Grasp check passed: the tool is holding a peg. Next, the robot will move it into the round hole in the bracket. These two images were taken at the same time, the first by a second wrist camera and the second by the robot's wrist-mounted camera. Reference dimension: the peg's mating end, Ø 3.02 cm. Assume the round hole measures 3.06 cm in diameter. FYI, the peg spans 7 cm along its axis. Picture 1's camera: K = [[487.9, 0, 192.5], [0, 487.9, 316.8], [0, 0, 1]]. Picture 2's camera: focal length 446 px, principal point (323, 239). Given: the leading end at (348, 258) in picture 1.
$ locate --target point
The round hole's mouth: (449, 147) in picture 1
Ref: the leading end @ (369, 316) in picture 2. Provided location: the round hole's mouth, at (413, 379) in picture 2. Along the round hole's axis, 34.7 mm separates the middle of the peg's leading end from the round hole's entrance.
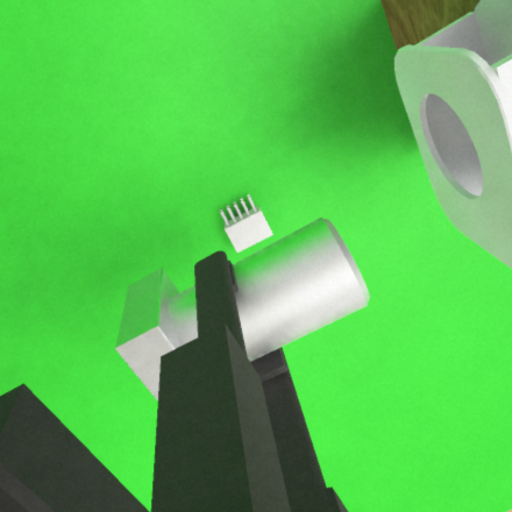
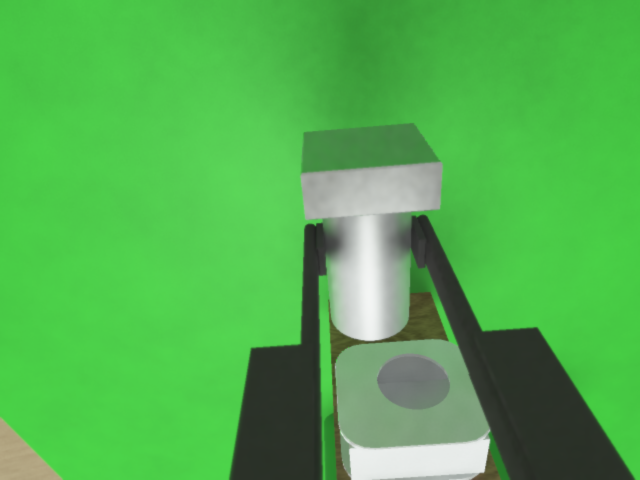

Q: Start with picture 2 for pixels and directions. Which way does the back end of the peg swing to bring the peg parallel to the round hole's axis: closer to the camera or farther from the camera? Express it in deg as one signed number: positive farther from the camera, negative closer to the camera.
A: 0

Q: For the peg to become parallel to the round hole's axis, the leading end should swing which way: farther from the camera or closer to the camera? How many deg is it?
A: 0 degrees

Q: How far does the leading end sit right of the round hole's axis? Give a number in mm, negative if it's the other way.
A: -17.6

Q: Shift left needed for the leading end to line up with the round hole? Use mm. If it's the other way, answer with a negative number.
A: -17.6

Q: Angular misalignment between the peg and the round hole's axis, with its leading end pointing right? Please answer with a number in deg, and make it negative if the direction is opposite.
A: 0

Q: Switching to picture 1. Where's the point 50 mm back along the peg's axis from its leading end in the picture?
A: (205, 331)

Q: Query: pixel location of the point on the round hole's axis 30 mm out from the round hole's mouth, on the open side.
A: (343, 204)

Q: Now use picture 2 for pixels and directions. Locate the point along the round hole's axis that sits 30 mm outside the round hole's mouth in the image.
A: (414, 326)

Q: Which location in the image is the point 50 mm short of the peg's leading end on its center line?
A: (366, 201)

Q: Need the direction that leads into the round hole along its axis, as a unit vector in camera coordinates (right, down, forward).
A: [0.08, 0.86, 0.51]

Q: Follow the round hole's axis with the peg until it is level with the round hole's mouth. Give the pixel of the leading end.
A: (371, 378)

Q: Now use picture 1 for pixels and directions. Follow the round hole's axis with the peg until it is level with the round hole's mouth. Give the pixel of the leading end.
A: (462, 200)
